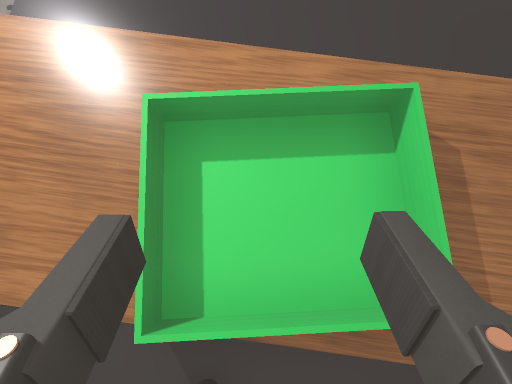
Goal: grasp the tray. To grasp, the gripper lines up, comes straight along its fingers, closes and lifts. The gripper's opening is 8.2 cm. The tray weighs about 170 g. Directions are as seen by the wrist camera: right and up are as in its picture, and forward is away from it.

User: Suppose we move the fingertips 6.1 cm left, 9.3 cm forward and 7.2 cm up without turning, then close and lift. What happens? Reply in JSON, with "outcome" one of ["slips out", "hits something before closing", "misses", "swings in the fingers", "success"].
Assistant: {"outcome": "success"}

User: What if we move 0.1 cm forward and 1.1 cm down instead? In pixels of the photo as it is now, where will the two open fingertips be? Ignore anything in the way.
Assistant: (141, 270) and (364, 266)
